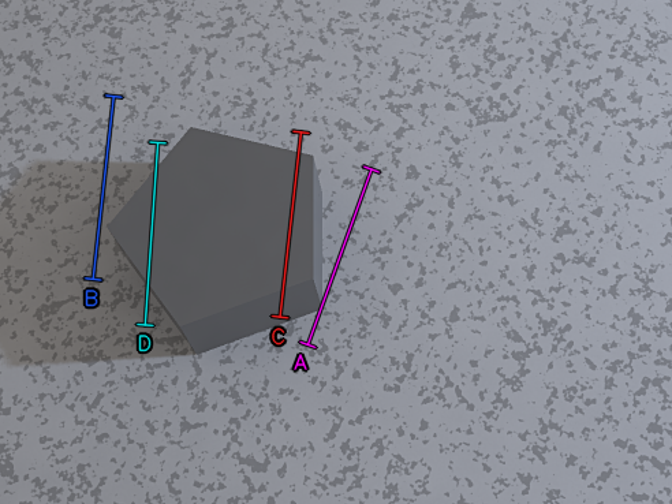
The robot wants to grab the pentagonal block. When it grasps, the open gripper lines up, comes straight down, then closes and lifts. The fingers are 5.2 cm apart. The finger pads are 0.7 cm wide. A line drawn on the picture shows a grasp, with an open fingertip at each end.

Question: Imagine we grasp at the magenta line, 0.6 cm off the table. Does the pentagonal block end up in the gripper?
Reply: No.
